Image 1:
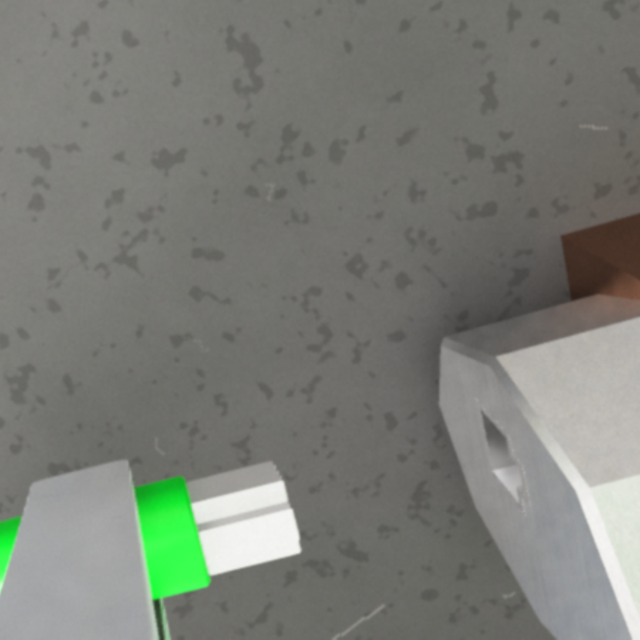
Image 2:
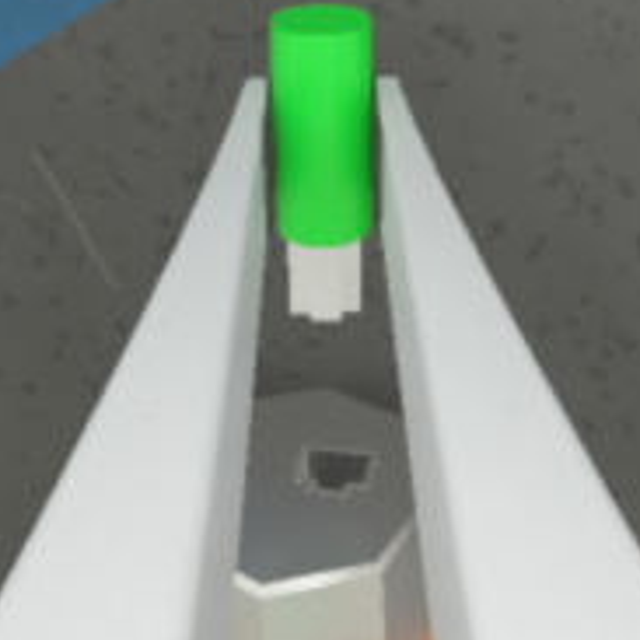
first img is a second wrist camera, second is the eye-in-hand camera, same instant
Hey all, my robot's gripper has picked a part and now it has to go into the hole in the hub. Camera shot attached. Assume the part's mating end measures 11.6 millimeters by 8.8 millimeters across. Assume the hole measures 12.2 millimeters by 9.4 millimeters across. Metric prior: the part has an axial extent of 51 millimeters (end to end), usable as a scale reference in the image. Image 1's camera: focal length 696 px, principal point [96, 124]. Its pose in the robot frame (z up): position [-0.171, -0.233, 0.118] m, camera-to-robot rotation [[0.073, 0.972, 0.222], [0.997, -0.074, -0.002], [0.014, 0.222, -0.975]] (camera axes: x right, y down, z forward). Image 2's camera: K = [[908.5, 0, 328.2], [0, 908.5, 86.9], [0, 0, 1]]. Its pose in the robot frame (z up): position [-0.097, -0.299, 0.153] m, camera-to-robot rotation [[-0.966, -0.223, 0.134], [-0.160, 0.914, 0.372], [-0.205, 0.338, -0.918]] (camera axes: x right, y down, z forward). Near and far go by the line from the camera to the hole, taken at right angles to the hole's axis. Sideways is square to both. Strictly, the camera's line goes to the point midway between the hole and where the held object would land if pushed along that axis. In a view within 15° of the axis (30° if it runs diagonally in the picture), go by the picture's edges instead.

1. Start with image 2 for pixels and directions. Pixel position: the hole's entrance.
[334, 466]
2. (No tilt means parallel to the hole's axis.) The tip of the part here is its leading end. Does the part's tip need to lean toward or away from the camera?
It needs to lean toward the camera.
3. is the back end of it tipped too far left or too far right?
right
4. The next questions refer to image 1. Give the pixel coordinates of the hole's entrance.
[499, 454]
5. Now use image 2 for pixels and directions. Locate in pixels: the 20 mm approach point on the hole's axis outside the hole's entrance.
[328, 374]
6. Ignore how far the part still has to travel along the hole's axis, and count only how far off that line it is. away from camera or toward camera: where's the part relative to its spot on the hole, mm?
away from camera, 1.3 mm
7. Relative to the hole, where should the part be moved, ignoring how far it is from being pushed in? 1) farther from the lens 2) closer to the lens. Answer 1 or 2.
2
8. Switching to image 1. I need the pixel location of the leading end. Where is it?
[286, 504]
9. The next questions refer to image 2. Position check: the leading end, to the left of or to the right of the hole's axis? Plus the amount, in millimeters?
0.4 mm right
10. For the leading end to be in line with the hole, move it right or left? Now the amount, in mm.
0.4 mm left
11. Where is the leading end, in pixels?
[325, 301]
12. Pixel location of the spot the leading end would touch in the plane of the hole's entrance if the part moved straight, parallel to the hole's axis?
[336, 460]
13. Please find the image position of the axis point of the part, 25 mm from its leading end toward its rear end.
[323, 172]
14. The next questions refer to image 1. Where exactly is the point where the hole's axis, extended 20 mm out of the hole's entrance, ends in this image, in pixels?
[375, 488]
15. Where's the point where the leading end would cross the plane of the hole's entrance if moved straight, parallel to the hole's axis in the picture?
[494, 449]
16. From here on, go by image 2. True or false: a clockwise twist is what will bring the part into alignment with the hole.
True
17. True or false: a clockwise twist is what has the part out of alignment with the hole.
False
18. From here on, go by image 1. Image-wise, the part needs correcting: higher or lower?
Lower
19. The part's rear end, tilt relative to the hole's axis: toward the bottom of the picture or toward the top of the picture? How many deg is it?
1° up
